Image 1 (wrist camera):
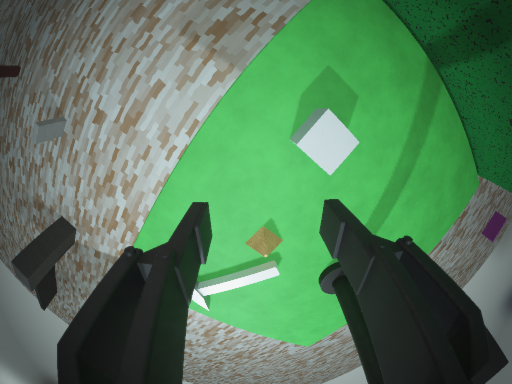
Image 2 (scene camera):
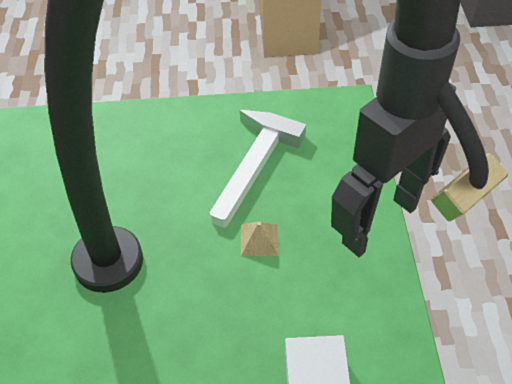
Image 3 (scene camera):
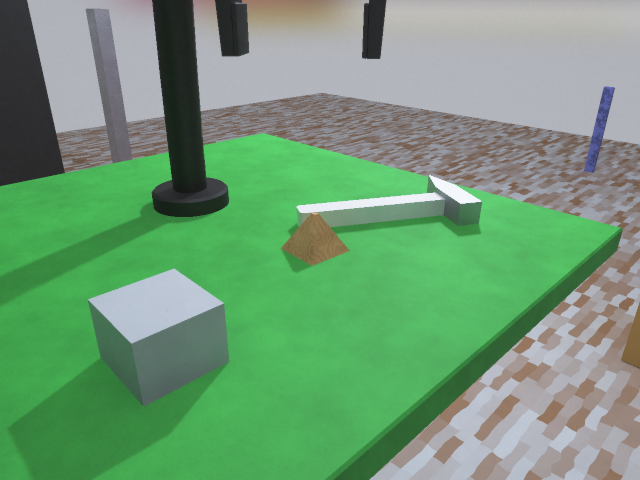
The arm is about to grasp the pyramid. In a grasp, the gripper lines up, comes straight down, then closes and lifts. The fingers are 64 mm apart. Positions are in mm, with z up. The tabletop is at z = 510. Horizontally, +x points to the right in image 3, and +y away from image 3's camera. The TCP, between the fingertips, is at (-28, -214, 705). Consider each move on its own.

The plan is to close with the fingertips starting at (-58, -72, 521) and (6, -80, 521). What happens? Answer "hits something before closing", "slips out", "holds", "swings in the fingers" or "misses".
slips out

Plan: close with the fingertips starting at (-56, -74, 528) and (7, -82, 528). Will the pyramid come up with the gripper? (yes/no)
no
